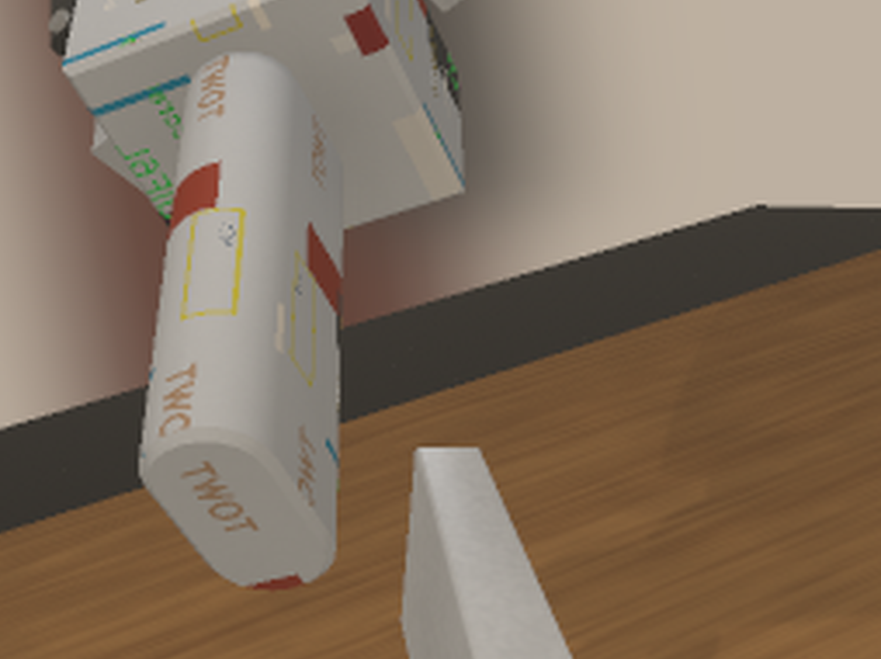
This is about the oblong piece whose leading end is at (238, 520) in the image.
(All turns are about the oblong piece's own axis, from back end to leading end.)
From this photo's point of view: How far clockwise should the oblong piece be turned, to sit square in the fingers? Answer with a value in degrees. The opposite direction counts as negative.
-19
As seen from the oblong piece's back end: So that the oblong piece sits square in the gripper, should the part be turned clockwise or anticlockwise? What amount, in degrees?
19 degrees clockwise
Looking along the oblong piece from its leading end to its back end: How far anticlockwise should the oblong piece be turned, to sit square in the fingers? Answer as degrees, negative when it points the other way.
19
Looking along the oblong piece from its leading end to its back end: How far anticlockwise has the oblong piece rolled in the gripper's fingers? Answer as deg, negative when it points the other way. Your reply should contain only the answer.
-19
